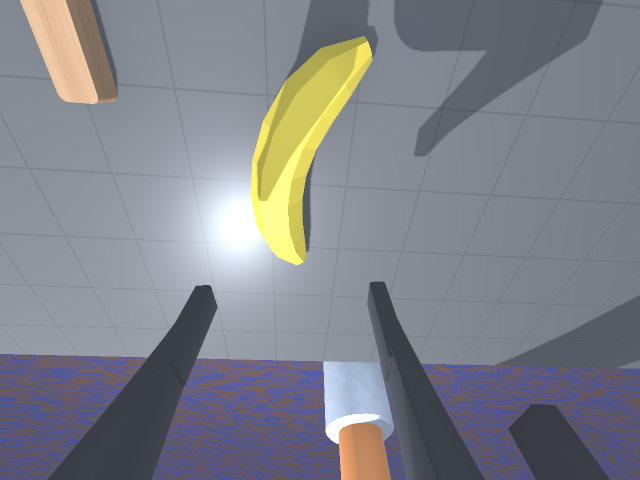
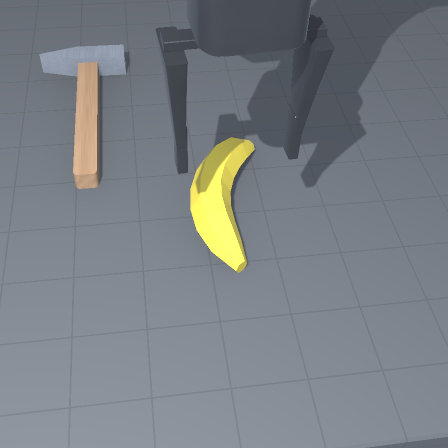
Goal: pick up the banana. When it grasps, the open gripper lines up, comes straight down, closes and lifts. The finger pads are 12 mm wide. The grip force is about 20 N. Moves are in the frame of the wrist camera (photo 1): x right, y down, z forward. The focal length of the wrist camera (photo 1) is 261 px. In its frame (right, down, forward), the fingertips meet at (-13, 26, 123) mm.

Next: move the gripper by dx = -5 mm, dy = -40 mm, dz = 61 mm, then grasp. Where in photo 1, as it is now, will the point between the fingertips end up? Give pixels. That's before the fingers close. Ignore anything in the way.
(293, 220)

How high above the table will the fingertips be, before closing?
9 mm

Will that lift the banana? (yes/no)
yes

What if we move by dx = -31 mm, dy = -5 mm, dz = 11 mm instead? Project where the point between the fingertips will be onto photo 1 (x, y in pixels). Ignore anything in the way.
(233, 279)

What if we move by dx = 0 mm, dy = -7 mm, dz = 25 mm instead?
(296, 272)

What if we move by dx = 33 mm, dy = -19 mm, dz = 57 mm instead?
(349, 250)

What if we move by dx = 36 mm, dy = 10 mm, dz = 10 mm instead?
(365, 309)

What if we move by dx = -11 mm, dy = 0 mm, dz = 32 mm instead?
(278, 283)

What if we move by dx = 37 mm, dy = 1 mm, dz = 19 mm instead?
(363, 288)

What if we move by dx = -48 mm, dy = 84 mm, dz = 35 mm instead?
(219, 422)

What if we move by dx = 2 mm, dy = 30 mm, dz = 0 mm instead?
(295, 358)
